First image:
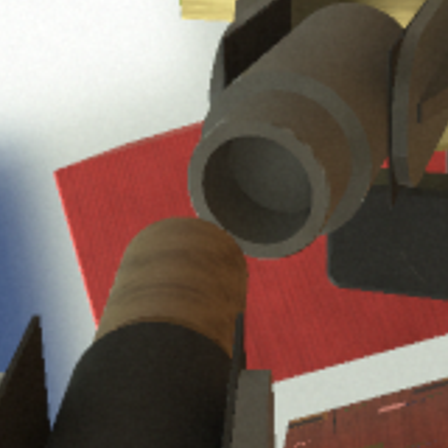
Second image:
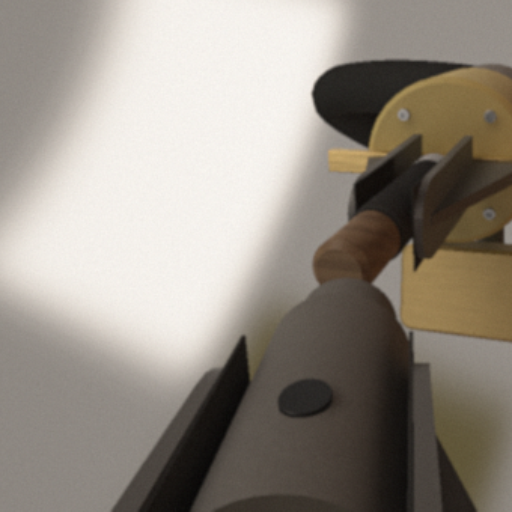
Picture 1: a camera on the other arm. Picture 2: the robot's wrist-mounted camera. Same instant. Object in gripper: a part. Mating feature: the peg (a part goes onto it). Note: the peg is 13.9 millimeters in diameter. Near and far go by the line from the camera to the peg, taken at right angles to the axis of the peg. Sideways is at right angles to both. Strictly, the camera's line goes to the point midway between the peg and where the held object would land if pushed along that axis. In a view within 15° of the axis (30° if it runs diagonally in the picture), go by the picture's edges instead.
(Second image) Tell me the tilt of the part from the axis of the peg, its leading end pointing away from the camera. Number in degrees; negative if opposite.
11
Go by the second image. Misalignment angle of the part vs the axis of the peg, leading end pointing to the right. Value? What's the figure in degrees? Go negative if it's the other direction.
-13
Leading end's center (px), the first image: (256, 190)
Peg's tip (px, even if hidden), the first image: (186, 268)
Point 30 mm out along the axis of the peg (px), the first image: (209, 160)
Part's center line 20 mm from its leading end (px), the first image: (303, 132)
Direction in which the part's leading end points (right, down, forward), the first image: [-0.30, 0.23, -0.93]
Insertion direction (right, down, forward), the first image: [-0.01, 0.24, -0.97]
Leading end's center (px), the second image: (348, 322)
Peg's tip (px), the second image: (338, 273)
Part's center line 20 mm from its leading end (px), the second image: (332, 393)
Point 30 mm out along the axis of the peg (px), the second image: (258, 354)
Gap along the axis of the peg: 12.0 mm
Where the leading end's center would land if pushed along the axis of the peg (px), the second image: (371, 292)
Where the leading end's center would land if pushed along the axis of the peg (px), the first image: (252, 237)
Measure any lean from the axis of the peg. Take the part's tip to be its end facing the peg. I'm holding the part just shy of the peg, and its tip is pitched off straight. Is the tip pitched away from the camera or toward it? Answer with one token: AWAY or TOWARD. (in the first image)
AWAY
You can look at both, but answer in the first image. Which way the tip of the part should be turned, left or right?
It should be turned to the right.
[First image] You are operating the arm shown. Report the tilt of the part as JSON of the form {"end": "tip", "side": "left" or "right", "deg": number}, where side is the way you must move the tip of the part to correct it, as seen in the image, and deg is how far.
{"end": "tip", "side": "right", "deg": 17}
